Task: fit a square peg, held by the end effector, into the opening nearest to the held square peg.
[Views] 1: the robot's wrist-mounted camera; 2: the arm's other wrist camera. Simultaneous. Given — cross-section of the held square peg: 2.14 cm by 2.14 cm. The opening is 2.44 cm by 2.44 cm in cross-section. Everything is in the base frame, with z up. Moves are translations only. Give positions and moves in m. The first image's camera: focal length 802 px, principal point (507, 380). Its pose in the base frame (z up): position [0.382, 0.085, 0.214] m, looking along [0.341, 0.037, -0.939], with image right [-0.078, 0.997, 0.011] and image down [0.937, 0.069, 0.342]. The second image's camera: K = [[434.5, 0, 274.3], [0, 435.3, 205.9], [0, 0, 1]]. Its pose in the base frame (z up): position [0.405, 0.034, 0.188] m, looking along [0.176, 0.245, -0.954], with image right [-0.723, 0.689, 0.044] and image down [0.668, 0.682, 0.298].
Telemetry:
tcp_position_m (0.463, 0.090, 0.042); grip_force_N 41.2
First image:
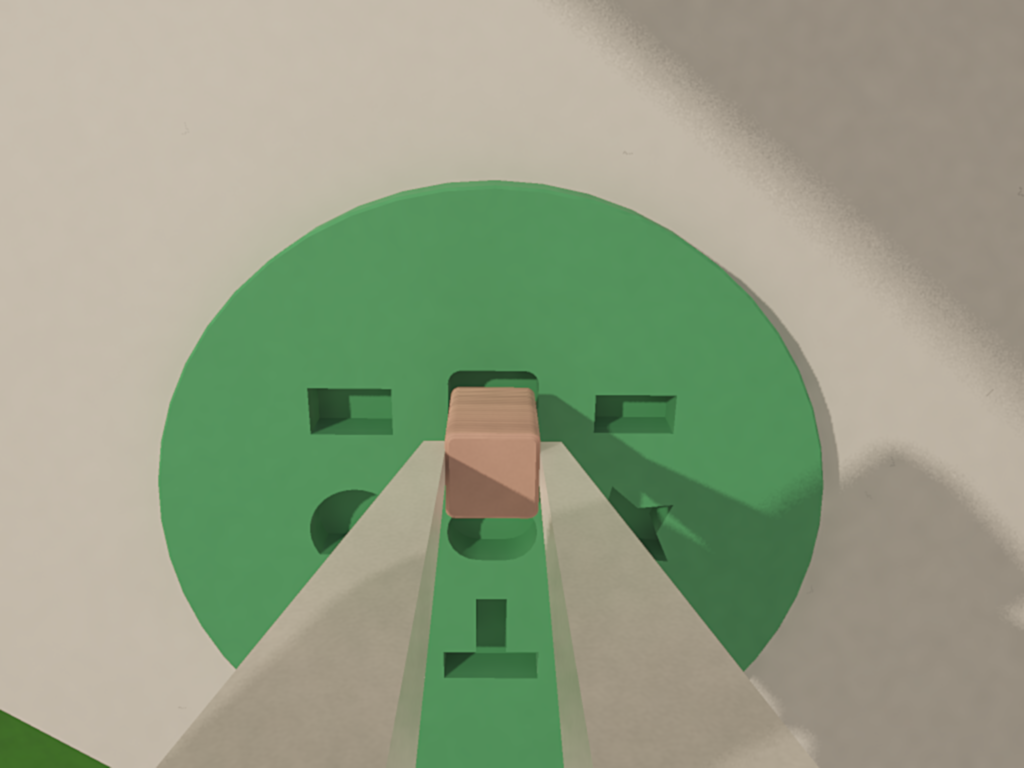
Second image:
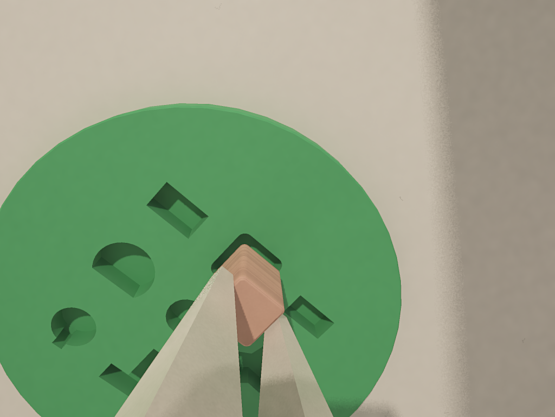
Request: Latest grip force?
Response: 41.2 N

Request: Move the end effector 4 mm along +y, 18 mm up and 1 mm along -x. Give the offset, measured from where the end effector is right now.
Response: (-0.001, 0.004, 0.018)
